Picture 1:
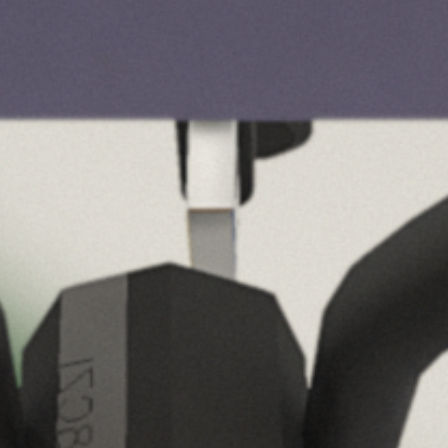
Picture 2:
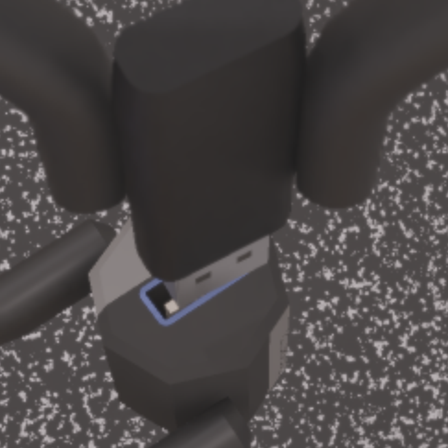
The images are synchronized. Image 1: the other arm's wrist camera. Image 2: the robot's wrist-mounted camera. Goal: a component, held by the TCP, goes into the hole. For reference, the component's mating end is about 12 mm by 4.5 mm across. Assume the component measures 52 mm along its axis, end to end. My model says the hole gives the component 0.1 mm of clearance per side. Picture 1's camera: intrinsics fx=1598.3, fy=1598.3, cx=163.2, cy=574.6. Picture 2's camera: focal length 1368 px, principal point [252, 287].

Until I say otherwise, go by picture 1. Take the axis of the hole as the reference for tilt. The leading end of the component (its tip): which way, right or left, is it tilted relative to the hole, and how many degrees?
Left, 2.2°
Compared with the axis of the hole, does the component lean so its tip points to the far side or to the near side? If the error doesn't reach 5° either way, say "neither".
neither
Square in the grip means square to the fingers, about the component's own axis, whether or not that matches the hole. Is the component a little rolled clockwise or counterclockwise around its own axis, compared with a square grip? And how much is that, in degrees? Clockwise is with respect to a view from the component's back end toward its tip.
counterclockwise, 27.6°
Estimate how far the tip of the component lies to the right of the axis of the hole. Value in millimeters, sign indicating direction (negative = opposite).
4.6
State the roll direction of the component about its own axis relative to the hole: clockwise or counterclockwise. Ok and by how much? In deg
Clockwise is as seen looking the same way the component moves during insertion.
clockwise, 6.1°
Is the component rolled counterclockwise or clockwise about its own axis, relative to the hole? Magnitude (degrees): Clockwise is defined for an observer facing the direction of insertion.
clockwise, 6.1°
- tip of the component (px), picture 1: [212, 252]
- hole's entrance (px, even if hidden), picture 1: [165, 347]
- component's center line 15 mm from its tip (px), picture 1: [215, 132]
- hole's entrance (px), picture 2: [195, 280]
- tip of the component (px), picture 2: [214, 270]
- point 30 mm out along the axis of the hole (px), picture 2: [182, 166]
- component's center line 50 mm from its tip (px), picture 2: [209, 42]
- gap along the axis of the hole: 11.3 mm
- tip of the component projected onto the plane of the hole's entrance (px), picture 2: [217, 307]
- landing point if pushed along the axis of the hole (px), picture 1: [214, 349]
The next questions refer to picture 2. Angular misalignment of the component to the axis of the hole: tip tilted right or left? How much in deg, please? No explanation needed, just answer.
left, 1.0°
